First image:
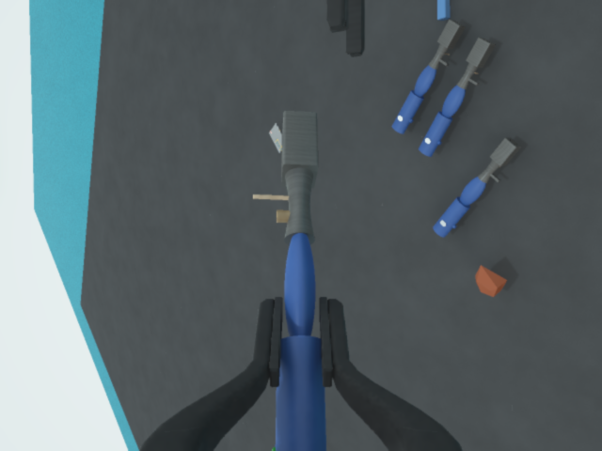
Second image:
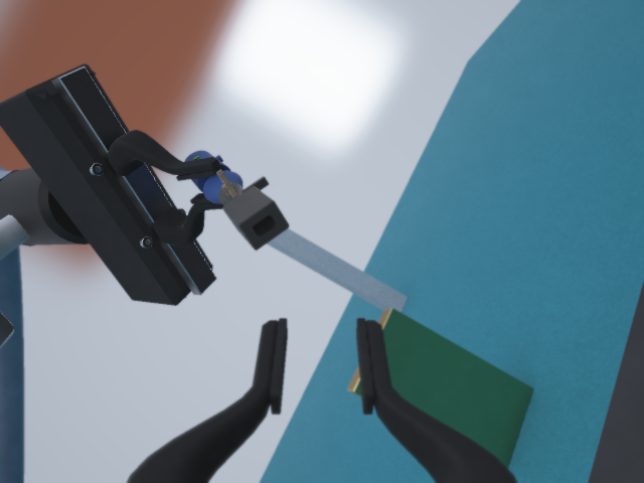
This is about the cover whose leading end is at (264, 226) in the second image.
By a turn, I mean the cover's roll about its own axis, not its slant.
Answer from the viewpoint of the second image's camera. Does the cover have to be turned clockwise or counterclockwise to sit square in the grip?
clockwise
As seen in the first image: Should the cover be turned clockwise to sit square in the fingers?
no
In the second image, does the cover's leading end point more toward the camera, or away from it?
toward
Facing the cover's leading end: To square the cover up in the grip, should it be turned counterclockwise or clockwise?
clockwise
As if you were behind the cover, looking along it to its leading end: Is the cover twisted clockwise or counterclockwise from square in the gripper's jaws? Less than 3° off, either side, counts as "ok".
clockwise
